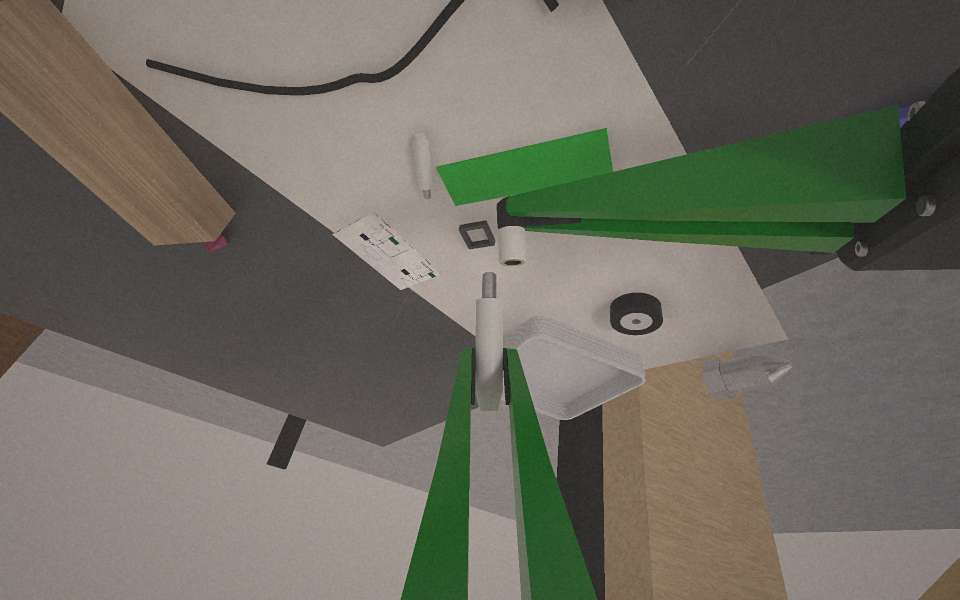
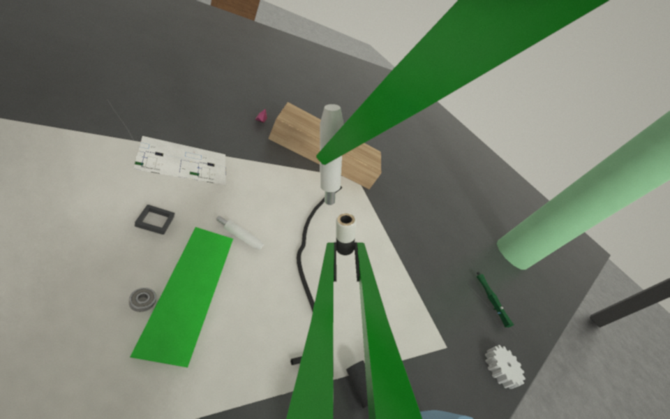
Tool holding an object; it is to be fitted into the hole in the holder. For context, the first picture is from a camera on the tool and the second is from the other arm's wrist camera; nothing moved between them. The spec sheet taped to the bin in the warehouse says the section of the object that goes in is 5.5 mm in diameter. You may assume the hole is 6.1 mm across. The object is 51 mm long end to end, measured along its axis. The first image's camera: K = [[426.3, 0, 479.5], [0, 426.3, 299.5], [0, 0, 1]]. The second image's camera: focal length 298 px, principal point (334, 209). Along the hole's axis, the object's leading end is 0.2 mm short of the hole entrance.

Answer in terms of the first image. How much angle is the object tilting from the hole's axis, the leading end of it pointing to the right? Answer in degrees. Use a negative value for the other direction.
2
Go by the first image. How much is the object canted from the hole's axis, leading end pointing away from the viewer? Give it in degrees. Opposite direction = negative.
1
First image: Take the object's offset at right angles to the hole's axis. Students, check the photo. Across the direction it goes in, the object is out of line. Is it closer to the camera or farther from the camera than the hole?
Farther
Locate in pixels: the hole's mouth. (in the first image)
(512, 262)
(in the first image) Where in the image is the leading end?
(489, 273)
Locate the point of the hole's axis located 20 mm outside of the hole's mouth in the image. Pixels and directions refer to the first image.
(515, 317)
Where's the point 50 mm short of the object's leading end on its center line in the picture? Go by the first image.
(489, 406)
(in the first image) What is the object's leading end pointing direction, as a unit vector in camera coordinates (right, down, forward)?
[0.01, -0.97, 0.22]
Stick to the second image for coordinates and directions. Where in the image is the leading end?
(329, 202)
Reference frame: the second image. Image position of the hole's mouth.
(346, 219)
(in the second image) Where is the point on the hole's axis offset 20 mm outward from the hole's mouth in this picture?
(347, 187)
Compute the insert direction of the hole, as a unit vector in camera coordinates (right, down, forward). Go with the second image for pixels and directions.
[0.00, 0.74, 0.68]
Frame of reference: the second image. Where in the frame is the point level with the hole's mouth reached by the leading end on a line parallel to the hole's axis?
(329, 203)
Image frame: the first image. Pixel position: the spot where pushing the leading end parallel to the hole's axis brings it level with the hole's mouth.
(489, 272)
